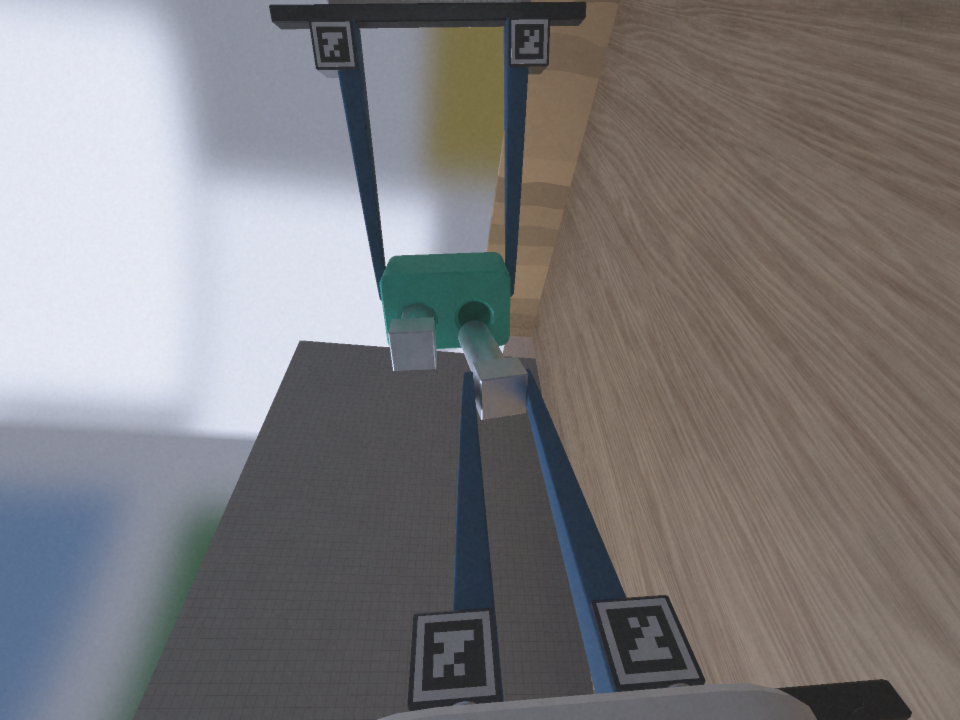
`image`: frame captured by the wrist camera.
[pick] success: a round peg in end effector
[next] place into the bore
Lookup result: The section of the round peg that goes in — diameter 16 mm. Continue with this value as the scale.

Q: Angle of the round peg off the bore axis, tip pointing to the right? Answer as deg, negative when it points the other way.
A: -9
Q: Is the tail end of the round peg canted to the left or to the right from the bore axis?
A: Right
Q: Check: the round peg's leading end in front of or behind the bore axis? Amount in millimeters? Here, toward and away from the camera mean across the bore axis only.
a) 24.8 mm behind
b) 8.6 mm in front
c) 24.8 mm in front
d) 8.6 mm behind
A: d
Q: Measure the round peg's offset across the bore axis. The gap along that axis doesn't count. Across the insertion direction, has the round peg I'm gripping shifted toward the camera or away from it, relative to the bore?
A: It has shifted away from the camera.
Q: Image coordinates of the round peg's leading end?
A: [473, 335]
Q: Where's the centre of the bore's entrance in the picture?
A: [474, 318]
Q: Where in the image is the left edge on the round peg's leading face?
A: [458, 338]
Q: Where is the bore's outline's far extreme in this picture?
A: [476, 333]
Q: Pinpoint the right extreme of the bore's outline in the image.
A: [490, 316]
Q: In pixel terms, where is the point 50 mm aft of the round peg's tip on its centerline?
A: [499, 388]
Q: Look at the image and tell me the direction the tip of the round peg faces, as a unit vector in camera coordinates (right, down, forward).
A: [-0.22, -0.47, 0.85]
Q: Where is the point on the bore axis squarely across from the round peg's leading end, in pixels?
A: [474, 319]
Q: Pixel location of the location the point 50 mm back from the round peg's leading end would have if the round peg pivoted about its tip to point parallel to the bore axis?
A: [480, 390]
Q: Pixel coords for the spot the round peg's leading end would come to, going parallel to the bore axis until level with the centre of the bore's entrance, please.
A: [473, 333]
